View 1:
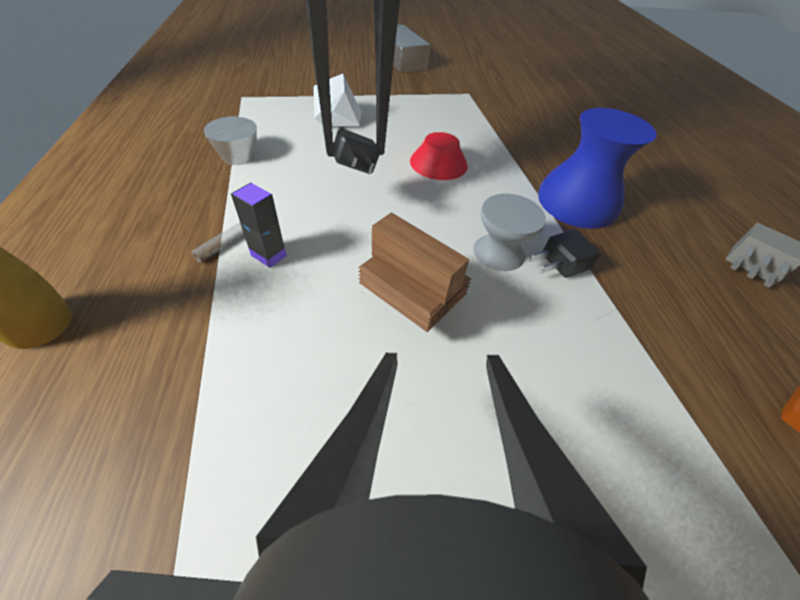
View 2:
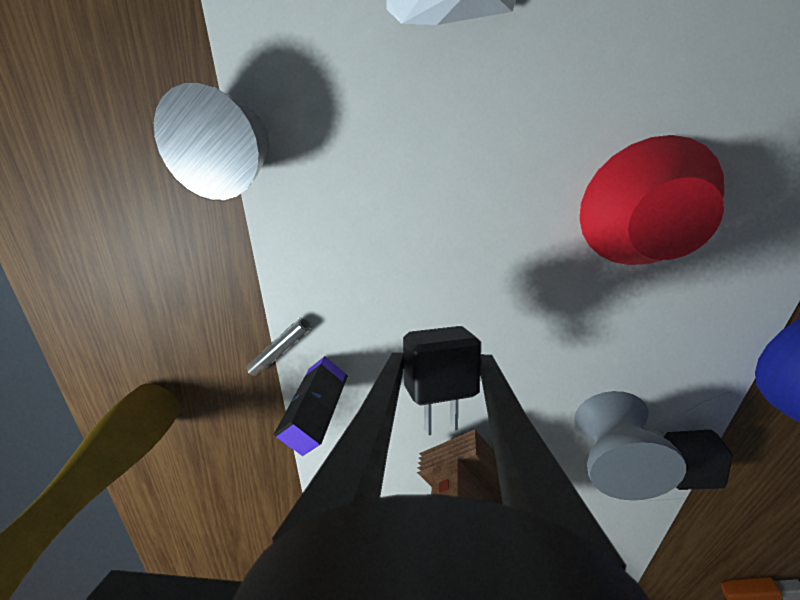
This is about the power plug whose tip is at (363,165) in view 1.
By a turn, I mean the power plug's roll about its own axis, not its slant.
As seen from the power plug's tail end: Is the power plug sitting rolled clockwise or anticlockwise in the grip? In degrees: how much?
anticlockwise, 21 degrees
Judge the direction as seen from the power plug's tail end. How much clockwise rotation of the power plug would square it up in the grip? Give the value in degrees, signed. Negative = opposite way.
21
